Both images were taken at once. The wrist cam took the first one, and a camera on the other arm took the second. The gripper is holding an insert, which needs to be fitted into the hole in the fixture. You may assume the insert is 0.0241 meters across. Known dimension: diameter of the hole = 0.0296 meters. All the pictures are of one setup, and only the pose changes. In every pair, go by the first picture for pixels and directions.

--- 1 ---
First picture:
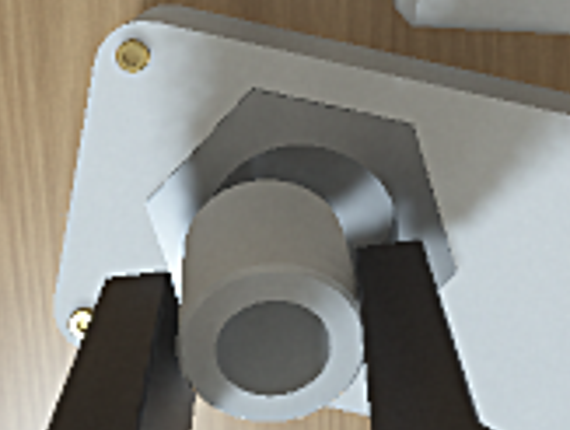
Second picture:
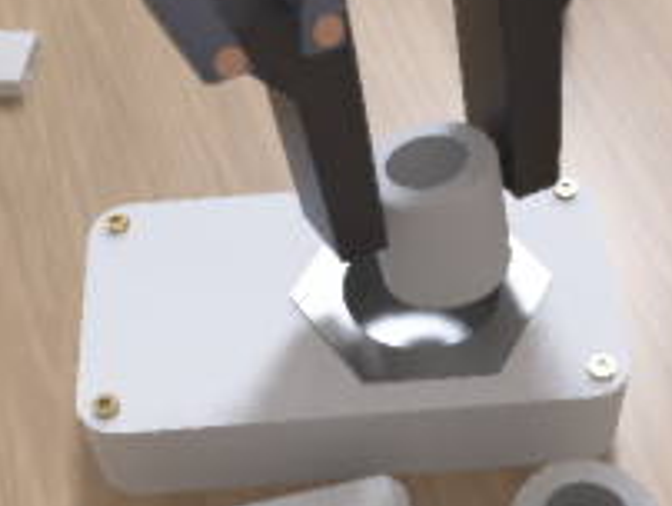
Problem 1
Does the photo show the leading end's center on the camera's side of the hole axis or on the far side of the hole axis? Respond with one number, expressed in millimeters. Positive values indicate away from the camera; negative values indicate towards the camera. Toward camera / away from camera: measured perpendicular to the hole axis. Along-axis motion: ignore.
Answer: +2

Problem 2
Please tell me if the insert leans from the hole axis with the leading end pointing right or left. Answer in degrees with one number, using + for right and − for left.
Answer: -8

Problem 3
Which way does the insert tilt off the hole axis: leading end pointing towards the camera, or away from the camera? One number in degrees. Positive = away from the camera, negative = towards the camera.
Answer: -8
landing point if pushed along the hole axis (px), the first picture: [266, 244]
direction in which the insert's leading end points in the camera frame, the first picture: [-0.08, -0.38, 0.92]

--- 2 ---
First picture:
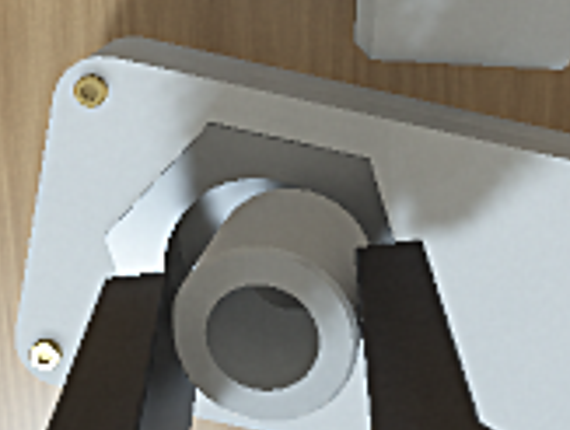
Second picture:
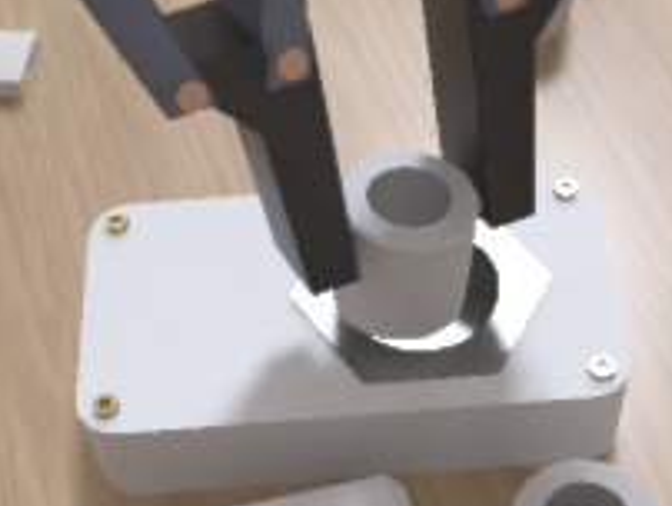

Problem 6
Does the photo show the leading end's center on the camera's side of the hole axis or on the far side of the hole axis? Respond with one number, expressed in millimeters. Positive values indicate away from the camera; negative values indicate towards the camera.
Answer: -3

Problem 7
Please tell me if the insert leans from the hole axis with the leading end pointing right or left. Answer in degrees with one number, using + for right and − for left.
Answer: +7

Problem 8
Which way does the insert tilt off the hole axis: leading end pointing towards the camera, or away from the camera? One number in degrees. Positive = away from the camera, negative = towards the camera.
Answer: -2
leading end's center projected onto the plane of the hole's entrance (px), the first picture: [292, 258]
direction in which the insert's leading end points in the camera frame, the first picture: [0.16, -0.24, 0.96]

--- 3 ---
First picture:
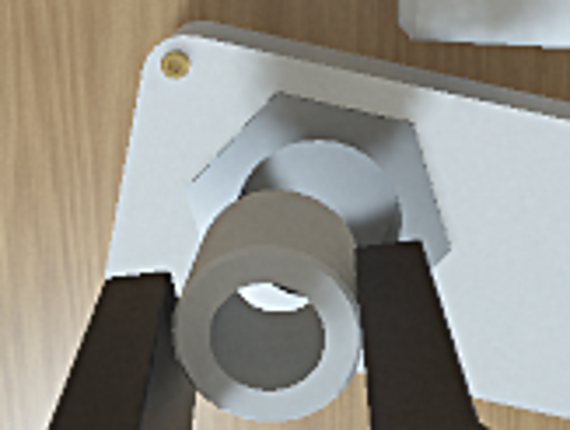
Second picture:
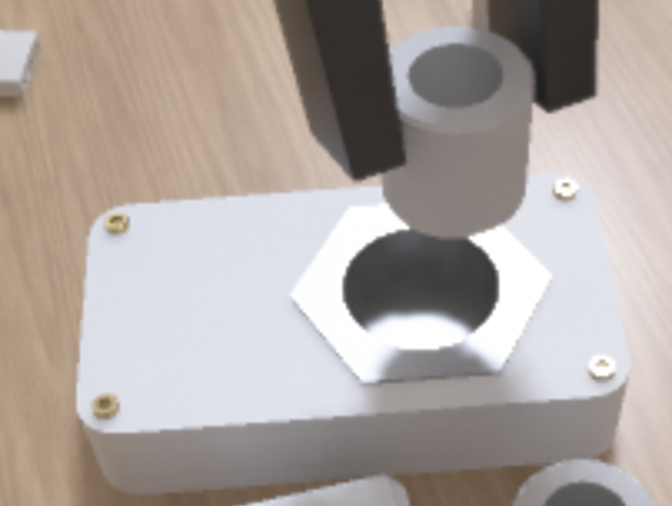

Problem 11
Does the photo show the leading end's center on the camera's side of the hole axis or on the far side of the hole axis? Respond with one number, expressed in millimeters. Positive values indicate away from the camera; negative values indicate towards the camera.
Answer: -1

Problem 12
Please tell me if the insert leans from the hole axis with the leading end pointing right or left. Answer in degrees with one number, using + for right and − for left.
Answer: 0

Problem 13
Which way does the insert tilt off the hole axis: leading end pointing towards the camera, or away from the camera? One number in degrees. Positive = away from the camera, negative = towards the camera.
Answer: 0
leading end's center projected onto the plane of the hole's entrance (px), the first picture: [287, 210]
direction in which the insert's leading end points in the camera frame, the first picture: [0.04, -0.22, 0.97]

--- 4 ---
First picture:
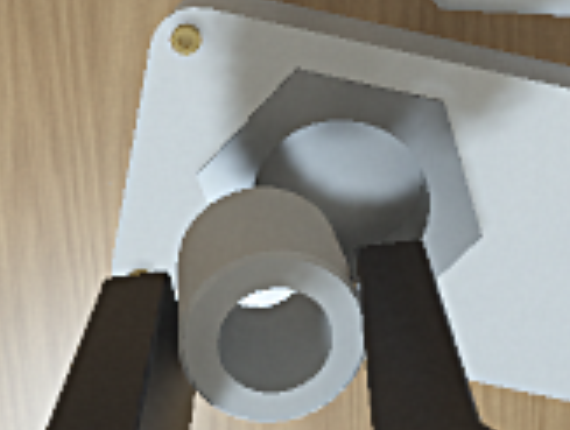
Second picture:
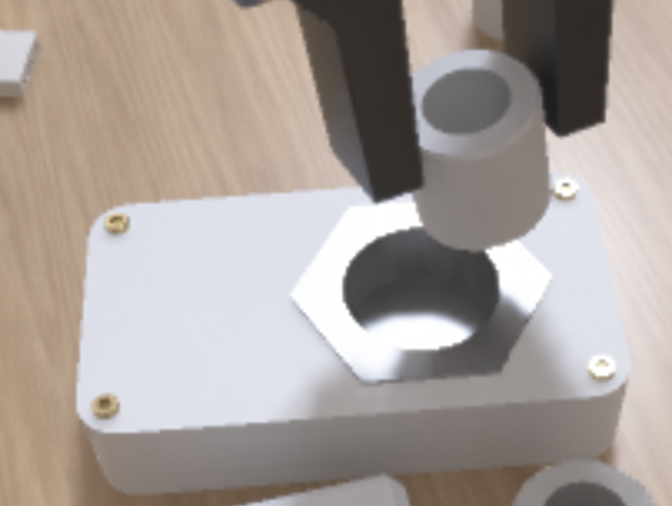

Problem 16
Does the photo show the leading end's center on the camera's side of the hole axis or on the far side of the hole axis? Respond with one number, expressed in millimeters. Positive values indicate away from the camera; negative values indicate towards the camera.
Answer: +3

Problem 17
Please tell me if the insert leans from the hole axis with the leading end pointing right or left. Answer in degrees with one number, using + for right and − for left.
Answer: -9

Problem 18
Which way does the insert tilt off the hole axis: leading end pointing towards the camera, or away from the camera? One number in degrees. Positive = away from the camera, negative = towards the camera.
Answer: +1
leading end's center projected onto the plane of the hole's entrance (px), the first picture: [266, 219]
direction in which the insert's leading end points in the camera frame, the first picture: [-0.13, -0.27, 0.95]
